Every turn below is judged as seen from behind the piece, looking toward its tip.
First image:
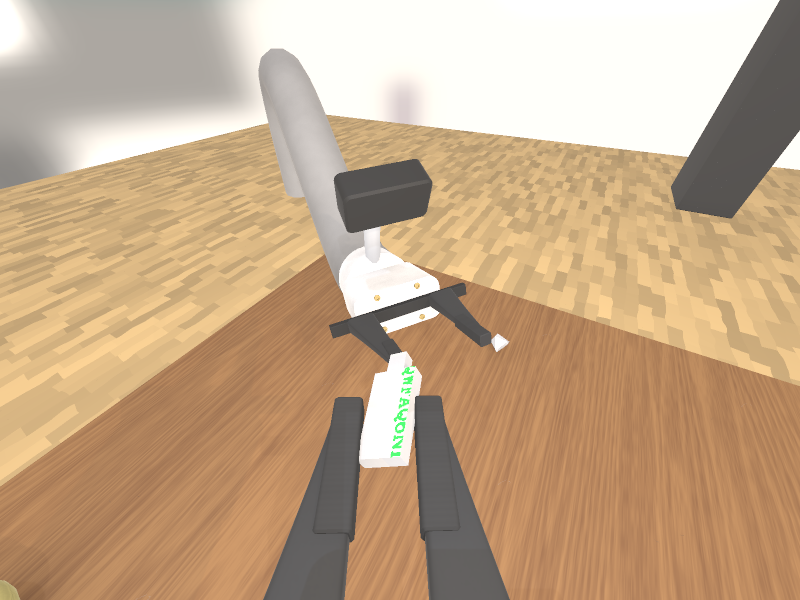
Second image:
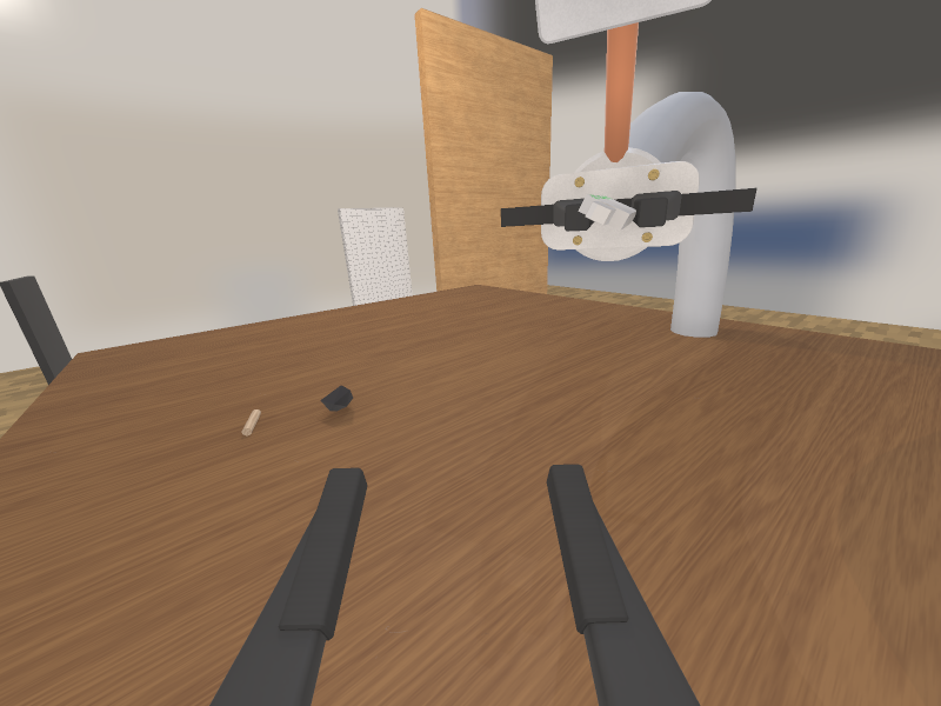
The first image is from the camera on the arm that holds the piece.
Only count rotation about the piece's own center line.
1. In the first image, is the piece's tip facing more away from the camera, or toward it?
away
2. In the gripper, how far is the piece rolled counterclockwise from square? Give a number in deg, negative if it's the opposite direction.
27
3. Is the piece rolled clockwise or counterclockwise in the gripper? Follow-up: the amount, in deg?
counterclockwise, 27°
